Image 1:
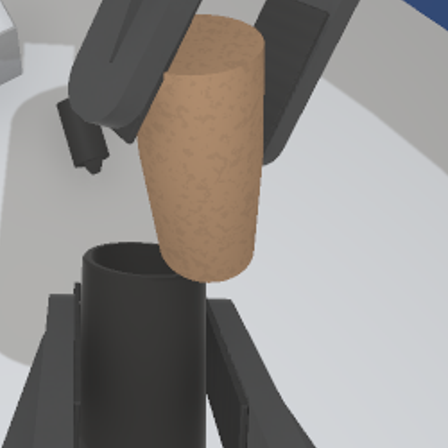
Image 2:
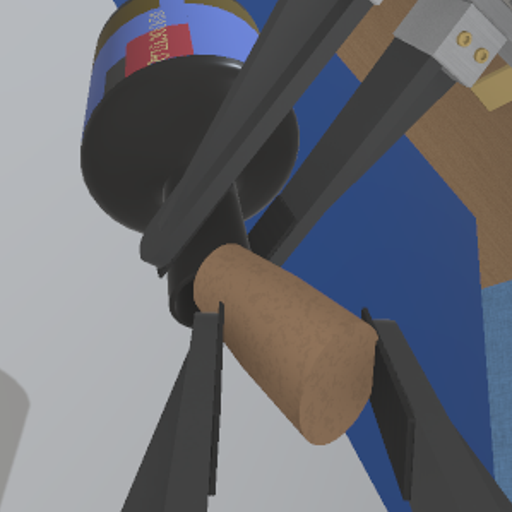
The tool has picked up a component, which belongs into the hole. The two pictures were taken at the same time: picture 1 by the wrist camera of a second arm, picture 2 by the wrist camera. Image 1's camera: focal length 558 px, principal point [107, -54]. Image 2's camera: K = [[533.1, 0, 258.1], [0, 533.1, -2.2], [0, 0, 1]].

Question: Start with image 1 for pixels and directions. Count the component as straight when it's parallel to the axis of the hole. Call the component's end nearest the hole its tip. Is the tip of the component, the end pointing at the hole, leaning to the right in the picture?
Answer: Yes

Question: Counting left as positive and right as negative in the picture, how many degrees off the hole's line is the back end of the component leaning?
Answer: 5°

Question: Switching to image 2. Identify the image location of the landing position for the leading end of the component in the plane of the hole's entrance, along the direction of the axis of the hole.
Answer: [219, 257]

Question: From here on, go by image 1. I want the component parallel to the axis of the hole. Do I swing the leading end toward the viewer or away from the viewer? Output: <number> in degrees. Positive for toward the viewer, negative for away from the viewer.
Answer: 31

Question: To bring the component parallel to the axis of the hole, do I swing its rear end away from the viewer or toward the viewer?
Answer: Away

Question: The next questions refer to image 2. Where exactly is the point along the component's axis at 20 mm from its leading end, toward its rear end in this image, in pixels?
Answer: [283, 331]

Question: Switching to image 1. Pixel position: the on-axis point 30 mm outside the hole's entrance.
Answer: [149, 78]

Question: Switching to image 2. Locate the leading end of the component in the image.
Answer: [222, 277]

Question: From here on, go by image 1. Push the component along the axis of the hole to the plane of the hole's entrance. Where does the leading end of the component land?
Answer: [205, 280]

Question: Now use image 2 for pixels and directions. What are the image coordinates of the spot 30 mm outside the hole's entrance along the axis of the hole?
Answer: [236, 449]

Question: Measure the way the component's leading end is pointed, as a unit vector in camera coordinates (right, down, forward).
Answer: [-0.62, -0.09, 0.78]

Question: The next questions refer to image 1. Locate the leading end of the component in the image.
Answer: [206, 243]

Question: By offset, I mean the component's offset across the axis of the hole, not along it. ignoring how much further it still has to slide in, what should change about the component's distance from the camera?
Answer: make it farther

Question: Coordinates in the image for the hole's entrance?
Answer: [144, 257]

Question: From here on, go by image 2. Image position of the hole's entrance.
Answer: [215, 300]

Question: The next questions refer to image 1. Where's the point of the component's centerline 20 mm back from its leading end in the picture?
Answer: [198, 131]

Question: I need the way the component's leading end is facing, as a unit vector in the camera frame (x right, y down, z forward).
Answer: [0.10, 0.96, 0.27]
